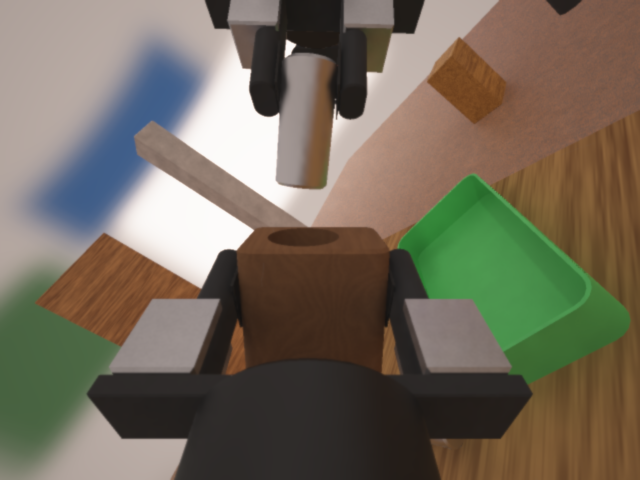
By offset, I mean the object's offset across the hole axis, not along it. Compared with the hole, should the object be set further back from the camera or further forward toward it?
Further forward

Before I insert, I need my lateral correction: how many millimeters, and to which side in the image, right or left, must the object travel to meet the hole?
0.9 mm, right

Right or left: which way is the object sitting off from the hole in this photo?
left

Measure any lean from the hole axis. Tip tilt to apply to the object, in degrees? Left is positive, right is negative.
-6°

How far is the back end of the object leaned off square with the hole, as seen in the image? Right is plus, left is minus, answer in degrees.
6°
